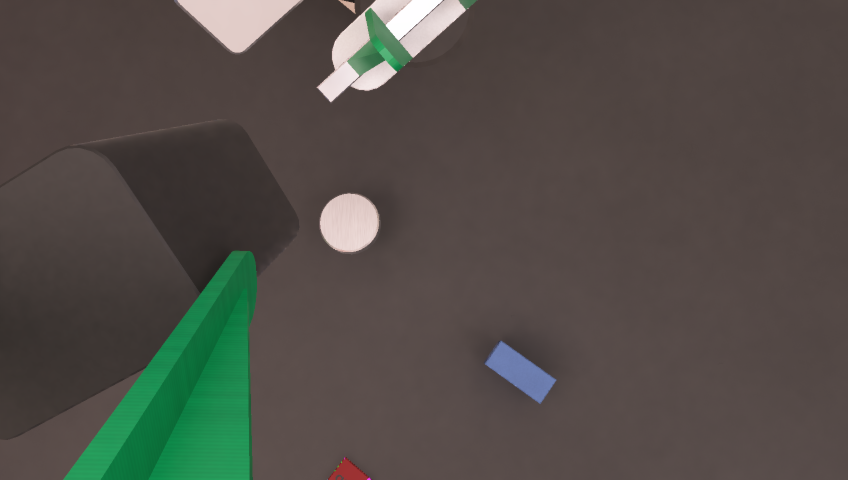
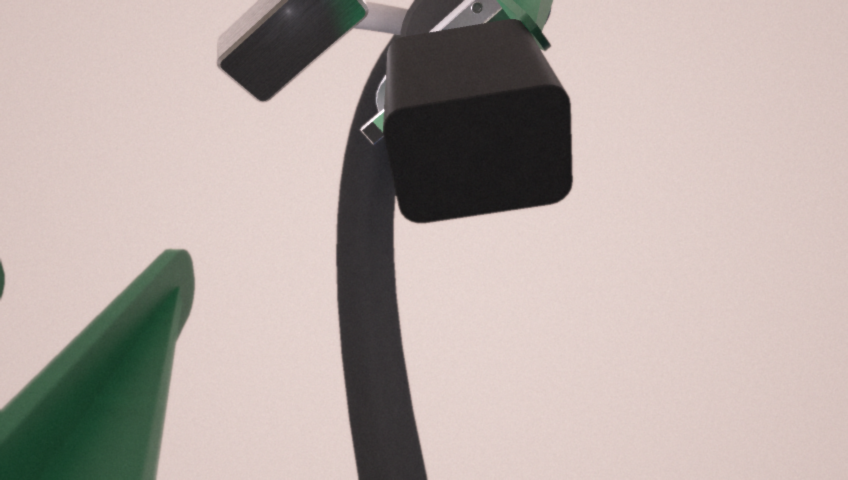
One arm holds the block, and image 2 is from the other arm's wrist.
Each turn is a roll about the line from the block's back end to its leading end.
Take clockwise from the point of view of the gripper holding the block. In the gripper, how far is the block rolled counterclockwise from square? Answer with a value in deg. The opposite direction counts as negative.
31
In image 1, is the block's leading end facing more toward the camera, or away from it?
away
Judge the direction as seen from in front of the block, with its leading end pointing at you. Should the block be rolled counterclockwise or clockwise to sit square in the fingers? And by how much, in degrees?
31° counterclockwise
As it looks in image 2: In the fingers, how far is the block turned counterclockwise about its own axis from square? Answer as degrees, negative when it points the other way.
-31
